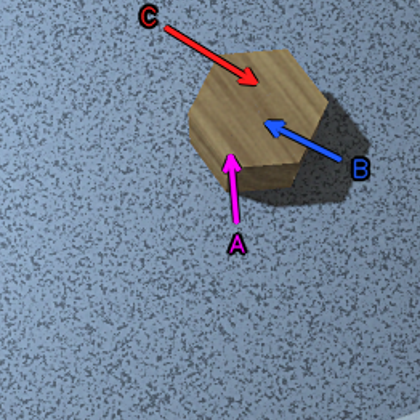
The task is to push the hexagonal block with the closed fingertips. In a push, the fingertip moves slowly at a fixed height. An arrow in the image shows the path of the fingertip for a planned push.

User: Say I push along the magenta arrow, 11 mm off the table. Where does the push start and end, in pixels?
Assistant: From [236, 221] to [230, 157]

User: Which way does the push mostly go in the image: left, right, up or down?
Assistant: up

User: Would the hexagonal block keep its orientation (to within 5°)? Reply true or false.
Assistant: false
